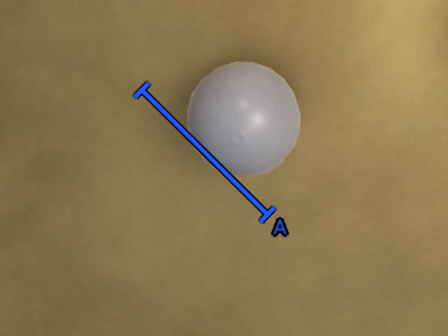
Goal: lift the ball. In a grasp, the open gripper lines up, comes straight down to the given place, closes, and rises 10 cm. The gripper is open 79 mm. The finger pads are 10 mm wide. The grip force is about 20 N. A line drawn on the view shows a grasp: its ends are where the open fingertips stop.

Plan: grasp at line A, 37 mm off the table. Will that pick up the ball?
No
